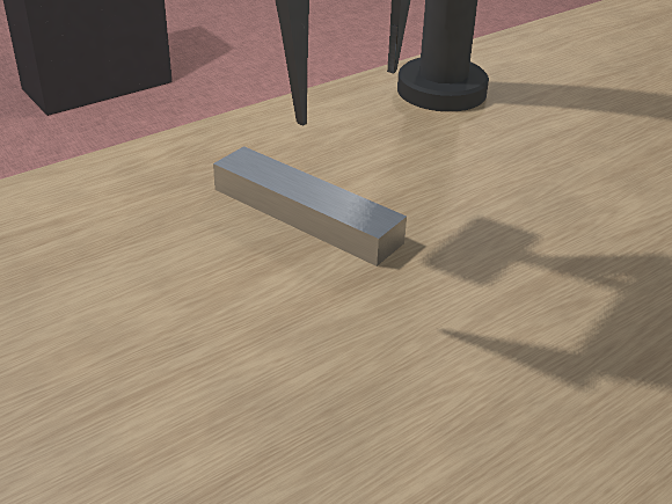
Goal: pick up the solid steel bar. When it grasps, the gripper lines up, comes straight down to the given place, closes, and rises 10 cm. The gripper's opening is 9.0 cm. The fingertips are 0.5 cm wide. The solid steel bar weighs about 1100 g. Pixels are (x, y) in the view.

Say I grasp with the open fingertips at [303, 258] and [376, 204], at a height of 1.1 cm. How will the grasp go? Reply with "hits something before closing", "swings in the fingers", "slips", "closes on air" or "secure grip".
swings in the fingers
